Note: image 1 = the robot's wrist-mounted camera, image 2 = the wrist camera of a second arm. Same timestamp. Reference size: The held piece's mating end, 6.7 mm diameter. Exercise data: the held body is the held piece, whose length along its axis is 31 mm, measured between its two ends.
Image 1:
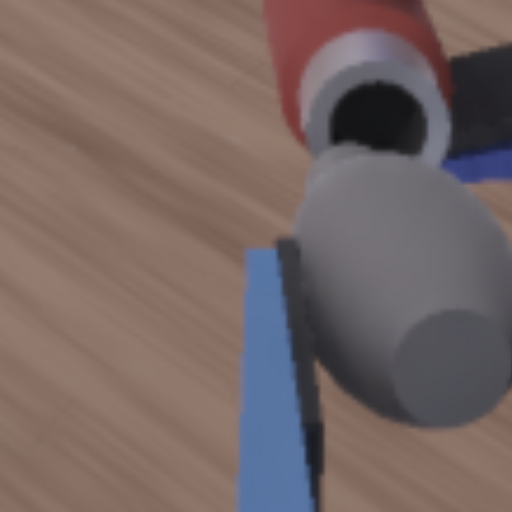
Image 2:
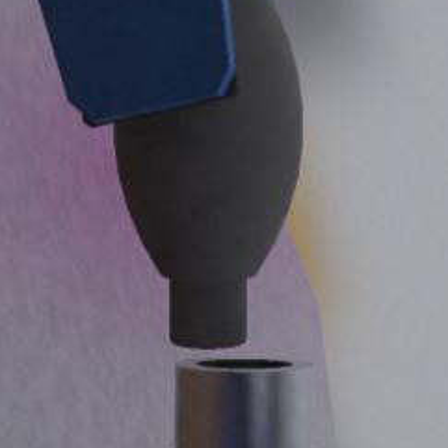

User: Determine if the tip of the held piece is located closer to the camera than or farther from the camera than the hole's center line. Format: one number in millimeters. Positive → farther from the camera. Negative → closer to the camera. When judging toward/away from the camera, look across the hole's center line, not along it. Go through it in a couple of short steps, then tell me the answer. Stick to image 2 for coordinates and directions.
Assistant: Image 2: tip at (208, 341), hole at (244, 363)
Image 1: tip at (346, 182), hole at (378, 129)
Let g be the gap along the axis, d the offset away from image 2's camera, and s the offset to the right in image 2
s ≈ -3.1 mm
In image 2 it looks 1.9 mm out along the axis: 0.99 g + 0.11 d = 1.9
In image 1 it looks -3.7 mm across the axis (right is positive): -1.0 d + 0.06 s = -3.7
Solving: g = 1.5 mm, d = 3.5 mm
Answer: 3.5

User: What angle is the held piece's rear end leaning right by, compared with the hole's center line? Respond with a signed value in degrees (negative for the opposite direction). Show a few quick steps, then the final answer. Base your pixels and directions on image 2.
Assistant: Tip at (208, 341)
10 mm back along its center line: (208, 226)
If it were straight, that would be at (209, 225)
The difference has a component of 0.5 px left
At about 11.61 px/mm, that's 0.5 / 11.61 = 0.0 mm
Its rear end leans asin(0.0 / 10) = 0° that way
Answer: 0

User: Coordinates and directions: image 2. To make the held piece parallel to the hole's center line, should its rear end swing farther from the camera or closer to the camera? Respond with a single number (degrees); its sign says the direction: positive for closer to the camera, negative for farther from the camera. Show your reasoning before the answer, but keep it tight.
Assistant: If it were straight, the held piece would be seen about 85° from end-on
It's seen about 78° from end-on
Its rear end leans 85 - 78 = 7° closer to the camera, so its tip points farther from the camera
Answer: -7
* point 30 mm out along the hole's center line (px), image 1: (431, 305)
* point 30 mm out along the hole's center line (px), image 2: (246, 7)
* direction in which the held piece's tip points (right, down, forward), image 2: [0.00, 1.00, 0.06]
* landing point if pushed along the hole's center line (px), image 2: (208, 359)
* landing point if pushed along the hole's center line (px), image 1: (344, 175)

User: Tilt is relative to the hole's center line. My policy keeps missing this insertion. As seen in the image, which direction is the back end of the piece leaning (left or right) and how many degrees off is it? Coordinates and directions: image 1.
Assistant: Right, 7 degrees

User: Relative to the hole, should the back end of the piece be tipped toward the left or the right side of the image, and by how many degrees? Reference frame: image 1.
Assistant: Toward the left side, 7 degrees
